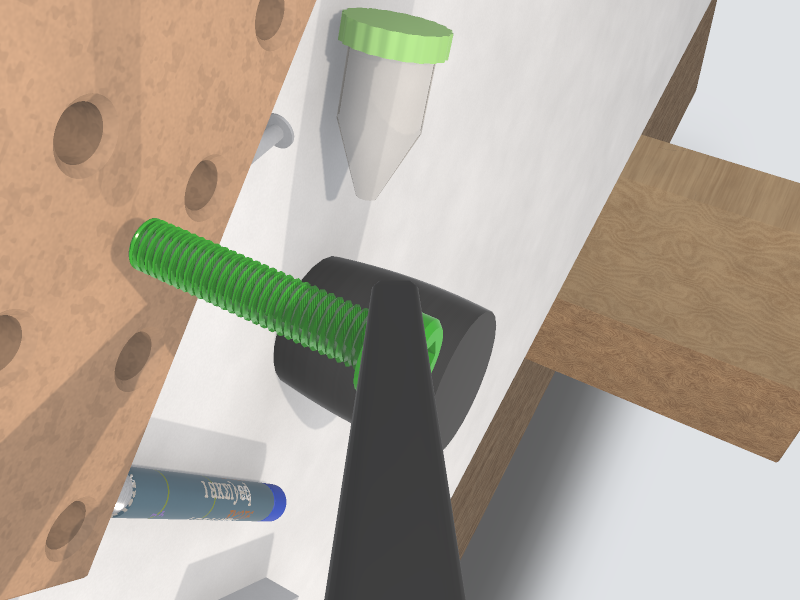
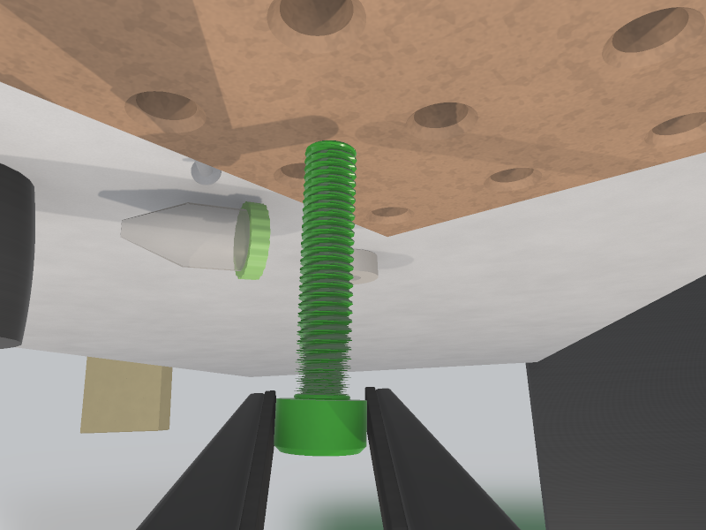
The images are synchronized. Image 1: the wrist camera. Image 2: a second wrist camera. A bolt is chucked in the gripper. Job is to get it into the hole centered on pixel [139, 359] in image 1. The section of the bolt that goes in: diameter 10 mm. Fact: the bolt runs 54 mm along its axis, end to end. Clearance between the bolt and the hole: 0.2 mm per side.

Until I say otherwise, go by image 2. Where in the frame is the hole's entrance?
(166, 113)
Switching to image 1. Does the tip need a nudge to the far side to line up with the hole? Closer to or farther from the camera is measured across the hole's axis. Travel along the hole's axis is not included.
Yes
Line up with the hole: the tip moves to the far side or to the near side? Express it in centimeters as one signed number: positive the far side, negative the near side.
+2.26
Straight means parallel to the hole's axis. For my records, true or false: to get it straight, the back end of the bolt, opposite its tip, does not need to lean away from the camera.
True
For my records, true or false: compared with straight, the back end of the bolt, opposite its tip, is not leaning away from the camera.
False
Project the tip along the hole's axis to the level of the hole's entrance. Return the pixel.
(122, 233)
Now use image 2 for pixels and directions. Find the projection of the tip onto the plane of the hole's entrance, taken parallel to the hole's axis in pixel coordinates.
(330, 126)
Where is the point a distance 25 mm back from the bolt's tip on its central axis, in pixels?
(326, 280)
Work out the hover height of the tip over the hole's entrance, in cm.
0.52
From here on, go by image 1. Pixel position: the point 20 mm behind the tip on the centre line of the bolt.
(242, 286)
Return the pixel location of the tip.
(146, 243)
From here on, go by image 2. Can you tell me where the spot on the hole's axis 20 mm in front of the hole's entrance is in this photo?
(160, 218)
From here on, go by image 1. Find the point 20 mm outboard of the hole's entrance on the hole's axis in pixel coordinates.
(221, 399)
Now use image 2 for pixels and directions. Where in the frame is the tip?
(331, 151)
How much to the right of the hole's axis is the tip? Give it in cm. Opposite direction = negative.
+3.00
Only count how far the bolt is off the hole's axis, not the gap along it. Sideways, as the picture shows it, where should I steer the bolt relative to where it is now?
Further left
